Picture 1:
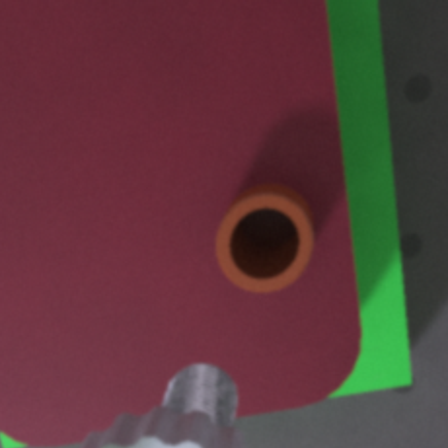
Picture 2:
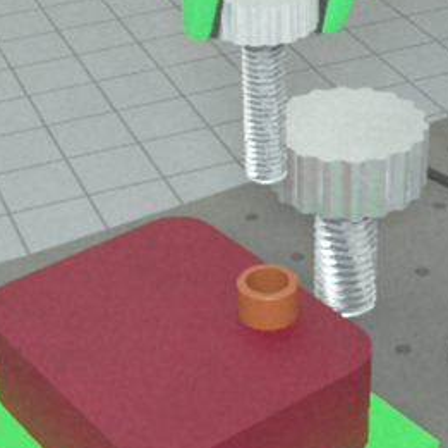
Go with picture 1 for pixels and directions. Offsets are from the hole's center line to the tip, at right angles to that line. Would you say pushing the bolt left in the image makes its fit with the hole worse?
Yes

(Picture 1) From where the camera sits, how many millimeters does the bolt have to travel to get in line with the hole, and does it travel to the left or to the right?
5 mm, to the right

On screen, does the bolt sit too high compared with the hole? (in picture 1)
No
